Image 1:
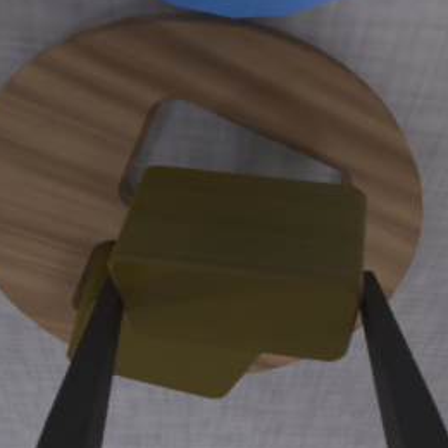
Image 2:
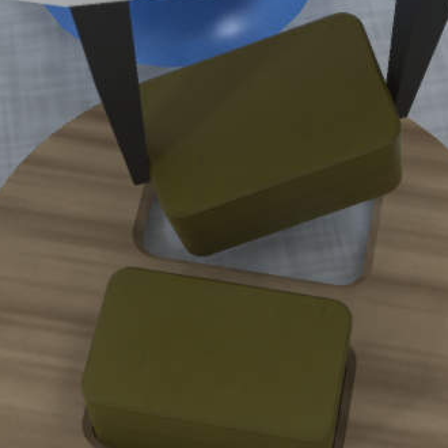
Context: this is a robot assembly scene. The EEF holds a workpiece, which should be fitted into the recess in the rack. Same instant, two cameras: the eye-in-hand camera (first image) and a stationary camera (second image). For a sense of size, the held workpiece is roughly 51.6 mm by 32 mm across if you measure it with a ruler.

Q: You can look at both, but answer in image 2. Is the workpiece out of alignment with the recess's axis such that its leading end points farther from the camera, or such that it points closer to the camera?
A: Farther
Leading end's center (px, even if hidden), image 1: (253, 221)
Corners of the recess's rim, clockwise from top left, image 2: (166, 133), (379, 166), (360, 284), (136, 248)
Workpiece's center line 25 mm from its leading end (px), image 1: (236, 305)
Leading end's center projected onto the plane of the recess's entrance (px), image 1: (252, 186)
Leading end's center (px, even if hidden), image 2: (276, 163)
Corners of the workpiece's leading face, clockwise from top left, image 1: (144, 163), (366, 187), (347, 270), (163, 248)

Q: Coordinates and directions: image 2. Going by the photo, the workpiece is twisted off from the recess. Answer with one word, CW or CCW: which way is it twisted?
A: CCW

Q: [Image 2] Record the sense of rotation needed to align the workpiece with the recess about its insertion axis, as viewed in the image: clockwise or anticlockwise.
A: clockwise
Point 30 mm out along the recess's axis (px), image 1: (237, 270)
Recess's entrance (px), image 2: (260, 206)
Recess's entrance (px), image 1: (236, 191)
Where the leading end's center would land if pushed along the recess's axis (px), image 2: (275, 197)

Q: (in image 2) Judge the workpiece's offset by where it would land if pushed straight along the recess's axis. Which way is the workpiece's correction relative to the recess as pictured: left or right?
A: Left
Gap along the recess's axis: 14.3 mm
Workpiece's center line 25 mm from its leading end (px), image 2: (263, 116)

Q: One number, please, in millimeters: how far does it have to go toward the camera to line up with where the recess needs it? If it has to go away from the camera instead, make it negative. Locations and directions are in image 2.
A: +2.6 mm

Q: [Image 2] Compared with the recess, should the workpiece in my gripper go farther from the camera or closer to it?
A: It should go closer to the camera.

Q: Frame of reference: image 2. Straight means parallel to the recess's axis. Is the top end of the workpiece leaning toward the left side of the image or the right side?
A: Left side

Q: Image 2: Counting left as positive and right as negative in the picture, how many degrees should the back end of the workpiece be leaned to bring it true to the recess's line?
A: -7.3°
